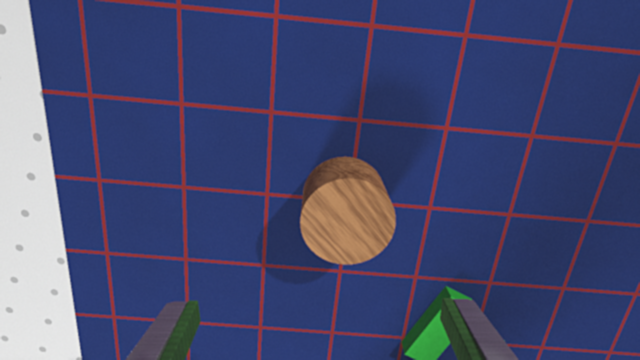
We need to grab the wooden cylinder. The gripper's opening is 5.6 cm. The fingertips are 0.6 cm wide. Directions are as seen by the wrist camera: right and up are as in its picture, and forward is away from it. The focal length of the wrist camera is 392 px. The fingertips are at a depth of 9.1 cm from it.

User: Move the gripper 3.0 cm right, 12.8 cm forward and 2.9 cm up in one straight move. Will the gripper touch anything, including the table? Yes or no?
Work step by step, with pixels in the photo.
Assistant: Path of the gripper's tip: (320, 308) to (374, 181)
Height above the table: 13.4 cm to 0.4 cm
After 10.3 cm, a finger hits the wooden cylinder at (309, 201).
Answer: Yes

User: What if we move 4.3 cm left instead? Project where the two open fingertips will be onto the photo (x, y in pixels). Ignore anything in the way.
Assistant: (13, 310) and (253, 307)

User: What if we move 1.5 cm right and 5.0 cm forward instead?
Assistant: (283, 264) and (438, 262)

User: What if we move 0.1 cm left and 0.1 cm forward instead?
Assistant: (197, 308) and (434, 306)

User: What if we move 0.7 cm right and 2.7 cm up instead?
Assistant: (230, 194) and (470, 192)

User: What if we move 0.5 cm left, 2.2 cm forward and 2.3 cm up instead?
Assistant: (207, 205) and (400, 203)

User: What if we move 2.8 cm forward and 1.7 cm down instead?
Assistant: (228, 336) and (412, 334)
